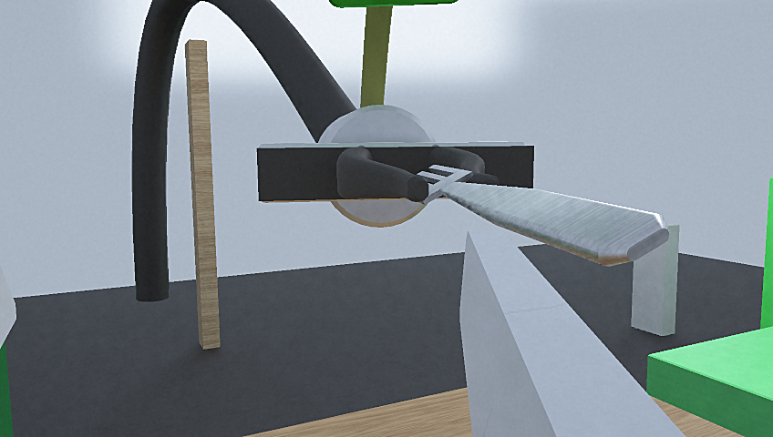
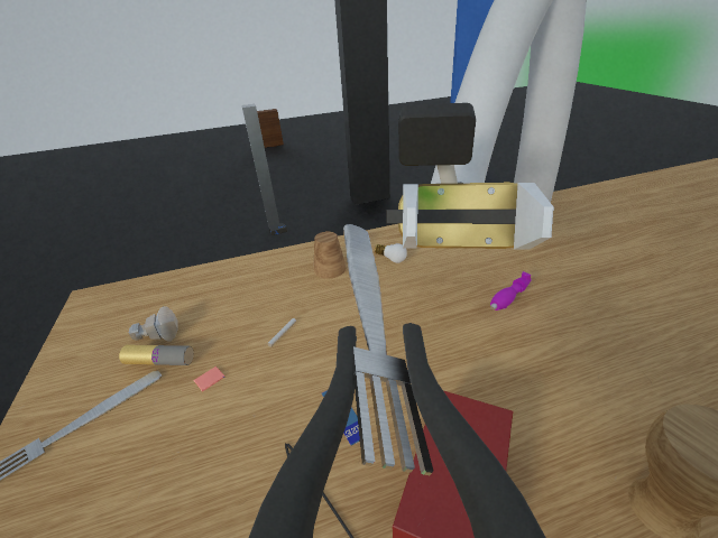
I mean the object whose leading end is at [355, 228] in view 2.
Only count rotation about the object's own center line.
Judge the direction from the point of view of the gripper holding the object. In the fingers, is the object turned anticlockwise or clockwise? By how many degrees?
Clockwise, 27°
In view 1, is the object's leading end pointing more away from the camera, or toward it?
Toward
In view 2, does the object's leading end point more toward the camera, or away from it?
Away
